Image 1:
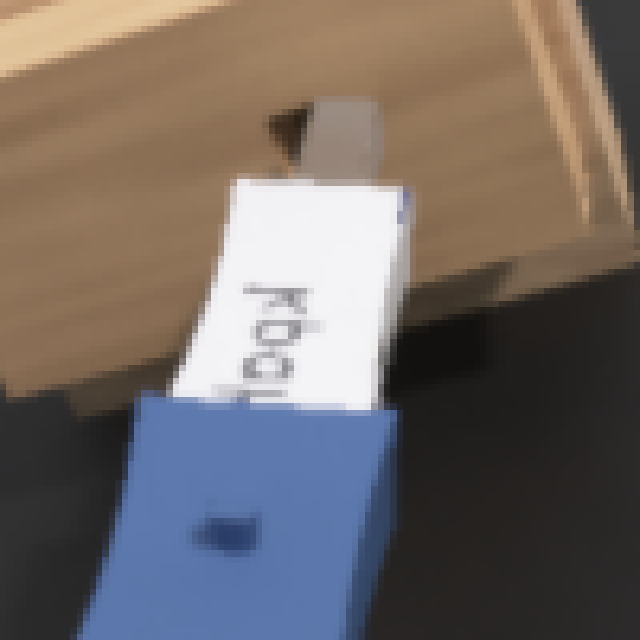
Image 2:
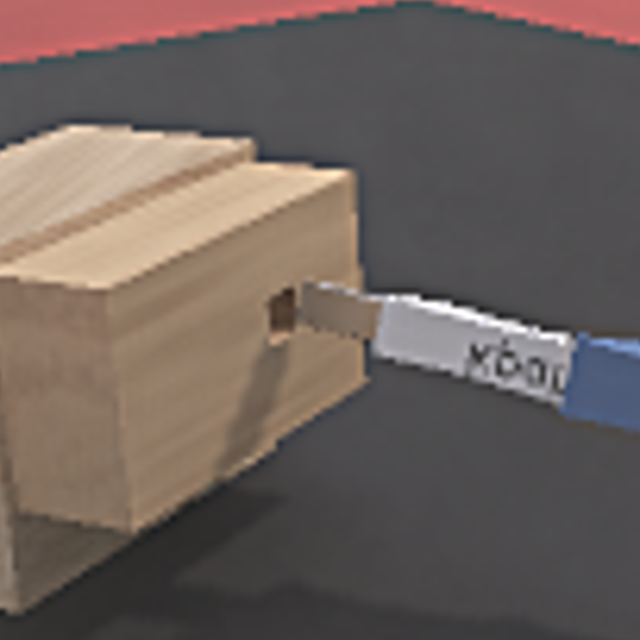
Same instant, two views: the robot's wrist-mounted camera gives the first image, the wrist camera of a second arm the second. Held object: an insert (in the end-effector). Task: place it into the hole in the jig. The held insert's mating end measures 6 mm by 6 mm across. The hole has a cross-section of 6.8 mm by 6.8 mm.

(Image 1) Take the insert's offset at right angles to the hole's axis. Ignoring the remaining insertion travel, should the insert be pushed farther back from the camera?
Yes.
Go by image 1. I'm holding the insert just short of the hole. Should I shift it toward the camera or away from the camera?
I should shift it away from the camera.
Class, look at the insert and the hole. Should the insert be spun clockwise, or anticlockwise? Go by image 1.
anticlockwise
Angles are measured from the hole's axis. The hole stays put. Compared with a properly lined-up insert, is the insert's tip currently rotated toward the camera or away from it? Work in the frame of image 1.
The tip is rotated 6.4° toward the camera.
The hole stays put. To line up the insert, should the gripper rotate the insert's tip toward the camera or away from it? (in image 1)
Rotate the tip 6.4° away from the camera.
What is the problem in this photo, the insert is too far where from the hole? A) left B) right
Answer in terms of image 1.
B
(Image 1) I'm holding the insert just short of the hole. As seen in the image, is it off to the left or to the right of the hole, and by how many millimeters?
To the right, 3.0 mm
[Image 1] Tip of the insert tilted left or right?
Right
